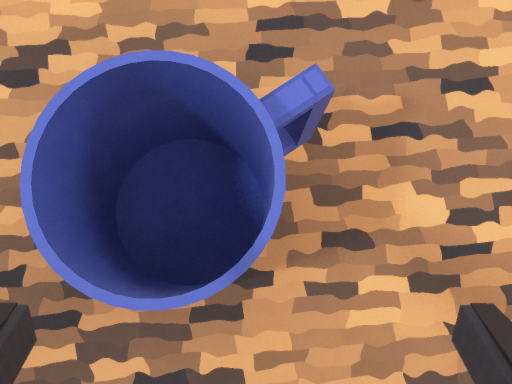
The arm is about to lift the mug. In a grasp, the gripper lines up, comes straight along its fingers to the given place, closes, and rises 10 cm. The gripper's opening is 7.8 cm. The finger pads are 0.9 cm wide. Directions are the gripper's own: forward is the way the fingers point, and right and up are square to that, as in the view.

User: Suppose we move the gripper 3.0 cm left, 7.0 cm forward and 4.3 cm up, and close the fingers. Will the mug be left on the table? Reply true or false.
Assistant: true
